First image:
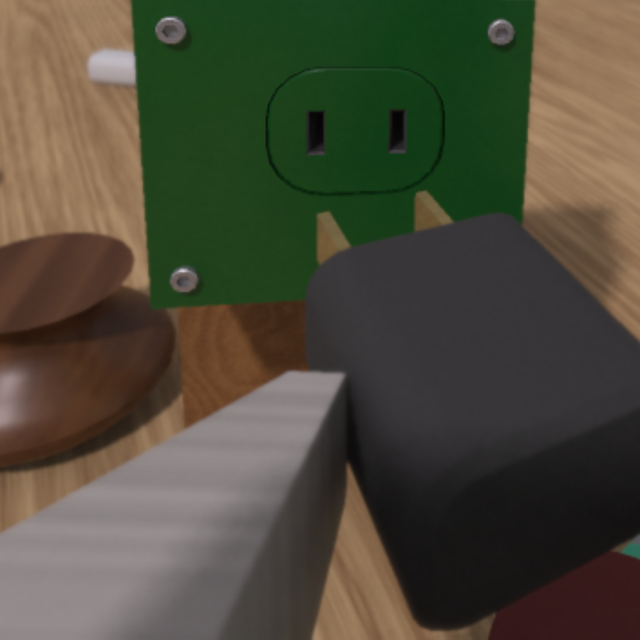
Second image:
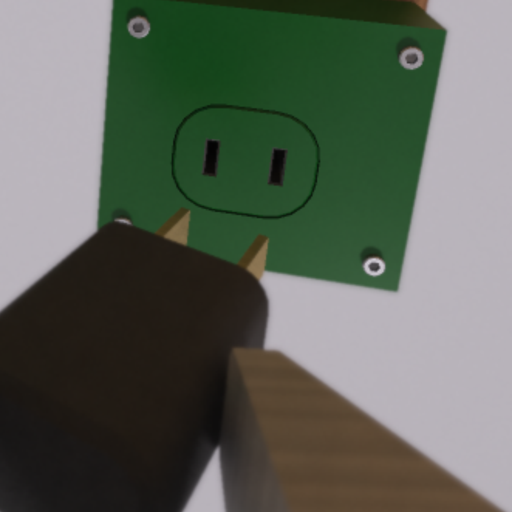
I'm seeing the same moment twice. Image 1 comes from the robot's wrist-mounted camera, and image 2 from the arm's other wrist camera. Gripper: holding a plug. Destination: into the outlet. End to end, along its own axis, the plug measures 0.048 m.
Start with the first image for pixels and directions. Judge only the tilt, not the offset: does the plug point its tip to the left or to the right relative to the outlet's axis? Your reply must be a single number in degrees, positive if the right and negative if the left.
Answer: -20.4
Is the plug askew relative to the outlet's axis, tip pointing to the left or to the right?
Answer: left
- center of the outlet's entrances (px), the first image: (357, 132)
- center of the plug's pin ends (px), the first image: (372, 222)
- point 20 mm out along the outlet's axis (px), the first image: (349, 191)
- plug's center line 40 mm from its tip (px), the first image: (522, 440)
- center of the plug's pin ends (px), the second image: (222, 239)
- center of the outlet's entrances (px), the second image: (244, 162)
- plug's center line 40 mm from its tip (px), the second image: (75, 417)
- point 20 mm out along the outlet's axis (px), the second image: (244, 215)
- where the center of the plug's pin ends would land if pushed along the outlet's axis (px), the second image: (226, 159)
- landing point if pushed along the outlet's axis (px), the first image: (378, 132)
